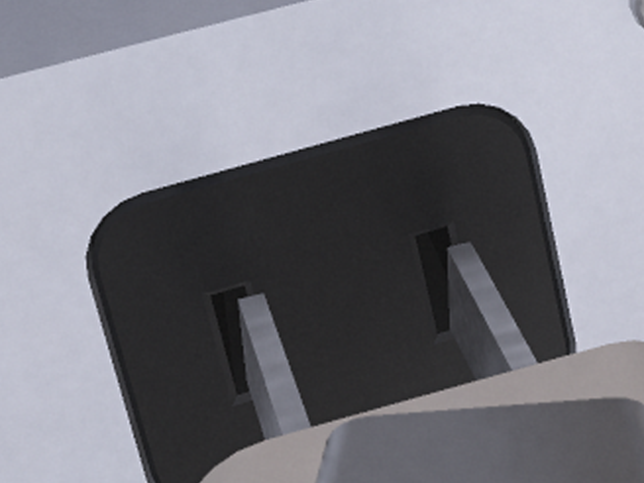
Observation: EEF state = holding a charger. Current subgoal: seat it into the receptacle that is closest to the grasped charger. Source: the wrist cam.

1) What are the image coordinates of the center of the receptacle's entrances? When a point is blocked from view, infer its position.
(343, 313)
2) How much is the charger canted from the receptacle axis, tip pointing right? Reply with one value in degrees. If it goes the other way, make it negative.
-4
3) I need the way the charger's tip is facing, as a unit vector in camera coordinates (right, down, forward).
[-0.38, -0.42, 0.83]
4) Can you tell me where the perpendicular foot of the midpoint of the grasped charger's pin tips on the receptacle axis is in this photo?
(347, 324)
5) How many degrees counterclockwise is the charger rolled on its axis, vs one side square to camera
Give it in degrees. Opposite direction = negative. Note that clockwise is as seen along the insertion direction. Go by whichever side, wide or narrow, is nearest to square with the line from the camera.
-15
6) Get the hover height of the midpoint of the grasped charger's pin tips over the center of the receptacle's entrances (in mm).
2
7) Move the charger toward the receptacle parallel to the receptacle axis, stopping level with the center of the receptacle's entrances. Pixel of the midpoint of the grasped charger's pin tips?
(354, 296)
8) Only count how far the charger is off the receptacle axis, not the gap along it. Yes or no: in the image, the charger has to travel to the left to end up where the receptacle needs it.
Yes
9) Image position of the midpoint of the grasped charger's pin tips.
(358, 307)
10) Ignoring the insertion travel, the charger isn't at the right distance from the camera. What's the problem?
It's too close to the camera.
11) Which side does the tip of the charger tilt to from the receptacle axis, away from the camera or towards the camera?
Towards
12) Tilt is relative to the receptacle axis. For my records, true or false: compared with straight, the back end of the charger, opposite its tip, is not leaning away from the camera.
False
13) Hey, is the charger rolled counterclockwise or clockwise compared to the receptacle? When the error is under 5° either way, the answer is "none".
Clockwise
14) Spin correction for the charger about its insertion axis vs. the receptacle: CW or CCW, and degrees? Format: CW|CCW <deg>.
CCW 6
